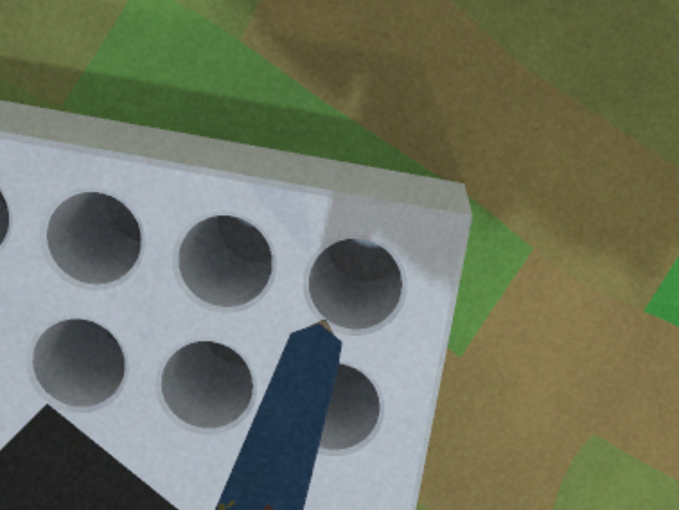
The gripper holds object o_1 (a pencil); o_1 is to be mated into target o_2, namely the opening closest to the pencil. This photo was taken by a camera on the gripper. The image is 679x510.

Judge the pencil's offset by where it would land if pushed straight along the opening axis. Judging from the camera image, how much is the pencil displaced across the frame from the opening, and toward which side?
3 mm toward the left
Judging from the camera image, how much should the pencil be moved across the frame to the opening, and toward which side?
3 mm toward the right
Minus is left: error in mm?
-3 mm
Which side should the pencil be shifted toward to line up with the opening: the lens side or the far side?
the lens side
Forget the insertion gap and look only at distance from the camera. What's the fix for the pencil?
Move it toward the camera.
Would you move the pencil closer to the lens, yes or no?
Yes
